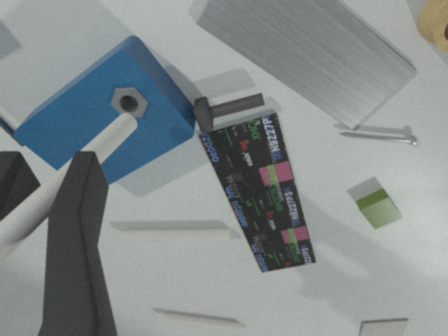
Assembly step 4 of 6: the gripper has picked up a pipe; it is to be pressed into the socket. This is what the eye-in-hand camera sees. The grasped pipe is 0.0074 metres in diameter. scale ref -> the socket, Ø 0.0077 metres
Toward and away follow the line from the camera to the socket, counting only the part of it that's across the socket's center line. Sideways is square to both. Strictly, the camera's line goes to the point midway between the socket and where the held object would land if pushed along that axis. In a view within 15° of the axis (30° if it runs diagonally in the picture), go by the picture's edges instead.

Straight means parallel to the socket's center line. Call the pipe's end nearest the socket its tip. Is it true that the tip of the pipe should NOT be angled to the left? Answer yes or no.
no
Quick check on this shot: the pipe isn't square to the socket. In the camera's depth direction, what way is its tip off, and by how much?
Toward the camera, 10°
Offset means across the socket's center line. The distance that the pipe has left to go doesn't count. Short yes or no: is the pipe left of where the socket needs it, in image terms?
No
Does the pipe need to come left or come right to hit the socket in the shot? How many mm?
Left, 2.6 mm
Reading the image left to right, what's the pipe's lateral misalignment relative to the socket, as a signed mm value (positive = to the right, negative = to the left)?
+2.6 mm
